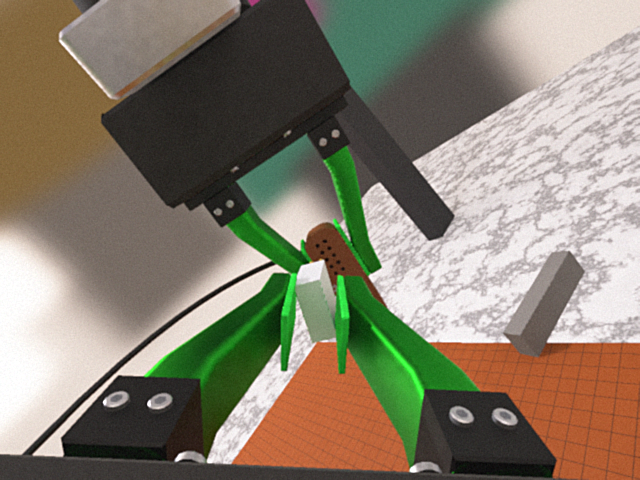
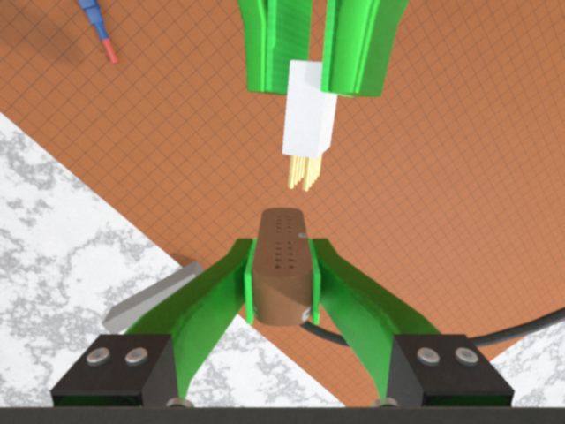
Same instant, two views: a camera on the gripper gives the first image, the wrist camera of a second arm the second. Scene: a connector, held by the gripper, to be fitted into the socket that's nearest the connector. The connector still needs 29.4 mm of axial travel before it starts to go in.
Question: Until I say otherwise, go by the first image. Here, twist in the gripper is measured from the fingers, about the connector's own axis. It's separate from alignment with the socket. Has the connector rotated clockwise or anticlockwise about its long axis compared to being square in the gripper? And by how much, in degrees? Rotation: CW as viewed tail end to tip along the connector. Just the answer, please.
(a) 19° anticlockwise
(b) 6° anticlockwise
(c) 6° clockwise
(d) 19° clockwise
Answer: a
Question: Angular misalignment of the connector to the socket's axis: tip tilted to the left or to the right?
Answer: Right
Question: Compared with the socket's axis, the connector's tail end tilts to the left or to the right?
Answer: Left
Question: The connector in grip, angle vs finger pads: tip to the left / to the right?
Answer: Right
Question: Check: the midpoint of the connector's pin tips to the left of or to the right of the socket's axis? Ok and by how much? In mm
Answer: 6.4 mm left
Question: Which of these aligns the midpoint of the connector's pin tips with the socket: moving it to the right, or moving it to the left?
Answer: Right
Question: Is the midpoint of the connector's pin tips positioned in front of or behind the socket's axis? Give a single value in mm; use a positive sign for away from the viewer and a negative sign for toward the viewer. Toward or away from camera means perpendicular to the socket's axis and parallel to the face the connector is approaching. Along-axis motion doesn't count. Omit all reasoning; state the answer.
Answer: 3.0
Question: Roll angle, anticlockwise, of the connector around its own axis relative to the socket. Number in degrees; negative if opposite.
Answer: -16
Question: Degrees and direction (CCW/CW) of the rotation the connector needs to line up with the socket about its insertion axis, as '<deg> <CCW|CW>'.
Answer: 16 CCW
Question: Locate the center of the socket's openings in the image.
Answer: (330, 257)
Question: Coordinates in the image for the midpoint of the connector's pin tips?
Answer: (322, 280)
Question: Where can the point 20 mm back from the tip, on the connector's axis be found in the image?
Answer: (319, 295)
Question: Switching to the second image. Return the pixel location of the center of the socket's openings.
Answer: (285, 253)
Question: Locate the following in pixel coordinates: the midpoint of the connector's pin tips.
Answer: (304, 181)
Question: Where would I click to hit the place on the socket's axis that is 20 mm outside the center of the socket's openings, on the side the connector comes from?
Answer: (285, 205)
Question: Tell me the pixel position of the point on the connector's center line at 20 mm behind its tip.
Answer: (311, 124)
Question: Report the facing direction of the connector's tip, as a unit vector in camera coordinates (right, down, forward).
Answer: [-0.09, 0.92, 0.37]
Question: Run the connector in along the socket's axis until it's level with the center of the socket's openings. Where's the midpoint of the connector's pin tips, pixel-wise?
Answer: (302, 253)
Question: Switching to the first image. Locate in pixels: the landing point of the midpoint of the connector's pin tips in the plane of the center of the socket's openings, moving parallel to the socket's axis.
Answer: (320, 264)
